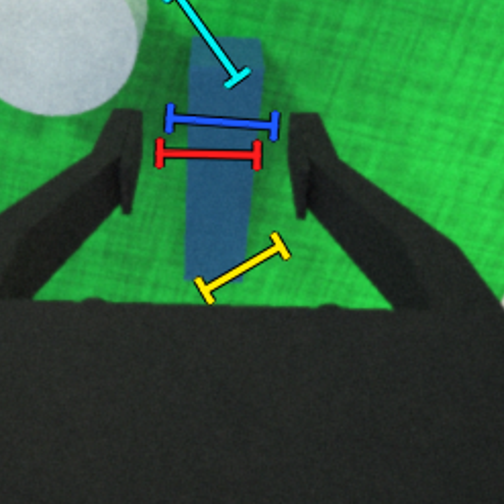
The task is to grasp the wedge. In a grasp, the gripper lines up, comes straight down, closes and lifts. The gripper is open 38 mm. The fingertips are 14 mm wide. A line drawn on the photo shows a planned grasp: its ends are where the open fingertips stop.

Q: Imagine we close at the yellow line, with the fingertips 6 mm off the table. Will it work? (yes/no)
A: no
